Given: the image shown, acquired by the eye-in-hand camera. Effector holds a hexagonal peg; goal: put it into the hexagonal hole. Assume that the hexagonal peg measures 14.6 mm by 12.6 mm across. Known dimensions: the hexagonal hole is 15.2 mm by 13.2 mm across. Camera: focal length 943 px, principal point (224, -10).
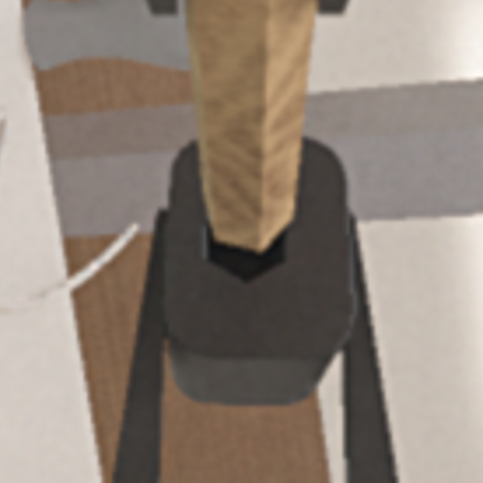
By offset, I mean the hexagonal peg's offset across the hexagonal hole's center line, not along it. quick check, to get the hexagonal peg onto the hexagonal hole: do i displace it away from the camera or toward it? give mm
toward the camera, 1.8 mm
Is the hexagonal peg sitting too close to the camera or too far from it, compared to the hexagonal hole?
Too far
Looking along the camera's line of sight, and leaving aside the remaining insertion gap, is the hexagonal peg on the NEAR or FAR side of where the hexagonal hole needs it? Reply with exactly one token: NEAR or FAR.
FAR
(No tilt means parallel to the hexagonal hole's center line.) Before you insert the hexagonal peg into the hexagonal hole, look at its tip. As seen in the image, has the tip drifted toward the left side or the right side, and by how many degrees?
The right side, 3 degrees
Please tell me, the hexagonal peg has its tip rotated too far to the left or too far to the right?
Too far to the right.
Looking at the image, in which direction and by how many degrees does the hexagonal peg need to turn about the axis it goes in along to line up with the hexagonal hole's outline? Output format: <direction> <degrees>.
clockwise 16
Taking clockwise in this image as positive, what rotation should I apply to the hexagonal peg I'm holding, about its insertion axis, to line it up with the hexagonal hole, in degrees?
+16°
